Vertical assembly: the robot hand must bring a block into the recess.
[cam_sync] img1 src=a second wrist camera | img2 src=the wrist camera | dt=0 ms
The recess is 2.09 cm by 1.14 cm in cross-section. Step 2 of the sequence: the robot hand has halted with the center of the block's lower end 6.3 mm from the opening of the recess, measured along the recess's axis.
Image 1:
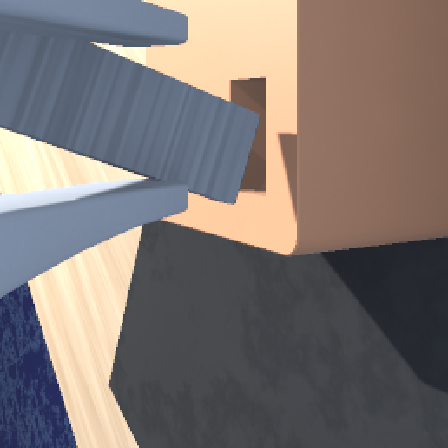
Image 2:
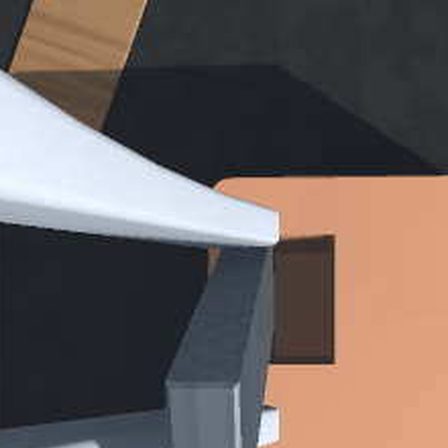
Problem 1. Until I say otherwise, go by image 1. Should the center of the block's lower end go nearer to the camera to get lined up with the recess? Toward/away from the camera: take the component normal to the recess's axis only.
no

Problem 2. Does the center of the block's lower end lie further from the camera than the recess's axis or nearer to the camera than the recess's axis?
nearer

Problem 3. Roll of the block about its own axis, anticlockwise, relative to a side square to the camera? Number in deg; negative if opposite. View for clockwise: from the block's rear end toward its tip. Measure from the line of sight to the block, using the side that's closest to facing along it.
8

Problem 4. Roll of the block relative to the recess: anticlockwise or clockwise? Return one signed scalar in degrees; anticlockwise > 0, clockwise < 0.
0

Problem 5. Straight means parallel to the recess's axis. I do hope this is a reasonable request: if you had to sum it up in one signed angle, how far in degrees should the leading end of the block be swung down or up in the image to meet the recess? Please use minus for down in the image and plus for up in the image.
+19°

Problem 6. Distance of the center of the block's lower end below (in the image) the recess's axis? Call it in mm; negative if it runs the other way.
4.0

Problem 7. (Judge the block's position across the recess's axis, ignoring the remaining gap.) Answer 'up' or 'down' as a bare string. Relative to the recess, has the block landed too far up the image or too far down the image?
down
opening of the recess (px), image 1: (247, 136)
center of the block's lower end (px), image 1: (239, 159)
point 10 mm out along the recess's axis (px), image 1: (199, 136)
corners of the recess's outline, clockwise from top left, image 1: (230, 79), (265, 77), (265, 196), (230, 190)
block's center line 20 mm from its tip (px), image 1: (138, 120)
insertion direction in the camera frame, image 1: [0.88, 0.00, 0.48]
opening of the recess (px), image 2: (299, 299)
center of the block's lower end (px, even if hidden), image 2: (253, 274)
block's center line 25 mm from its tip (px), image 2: (239, 329)
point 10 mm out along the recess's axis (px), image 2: (297, 297)
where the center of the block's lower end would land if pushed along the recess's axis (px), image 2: (256, 277)
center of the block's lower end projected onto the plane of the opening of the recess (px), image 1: (269, 157)

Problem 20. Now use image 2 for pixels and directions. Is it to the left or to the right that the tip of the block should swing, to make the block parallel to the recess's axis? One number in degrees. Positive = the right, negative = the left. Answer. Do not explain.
0
